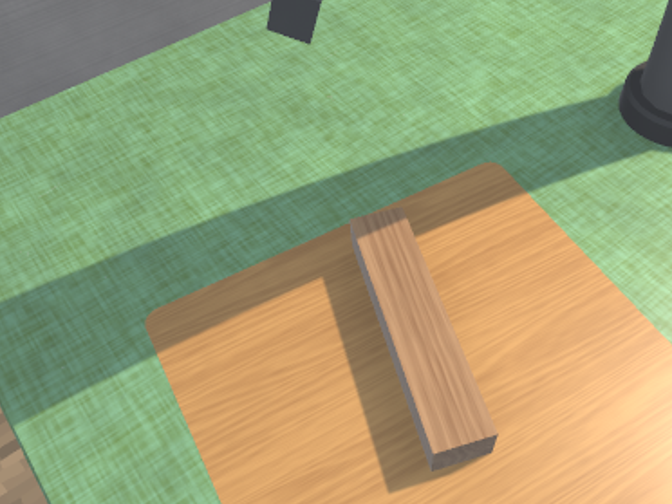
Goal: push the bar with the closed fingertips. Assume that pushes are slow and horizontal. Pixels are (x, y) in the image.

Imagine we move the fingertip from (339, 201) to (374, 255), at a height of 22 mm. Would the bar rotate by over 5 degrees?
No
